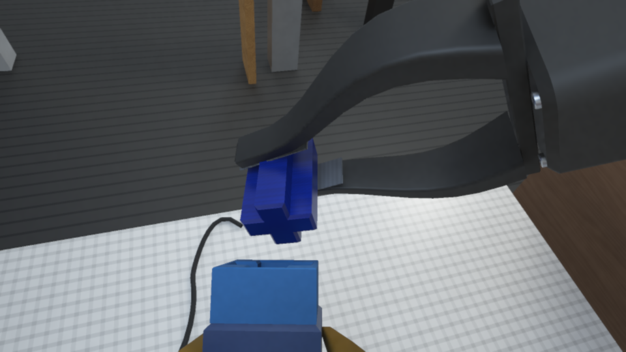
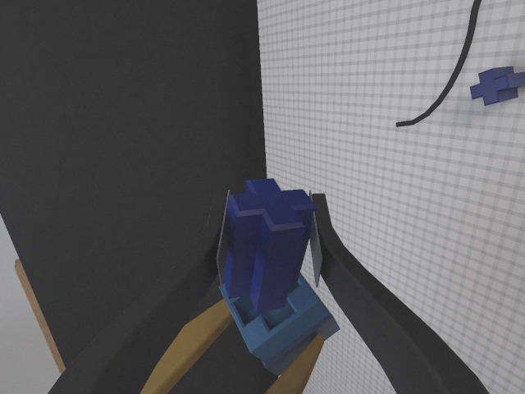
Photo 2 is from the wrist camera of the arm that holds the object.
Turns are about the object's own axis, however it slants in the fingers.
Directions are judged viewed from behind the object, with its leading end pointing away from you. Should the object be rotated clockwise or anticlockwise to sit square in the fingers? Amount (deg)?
clockwise, 19°
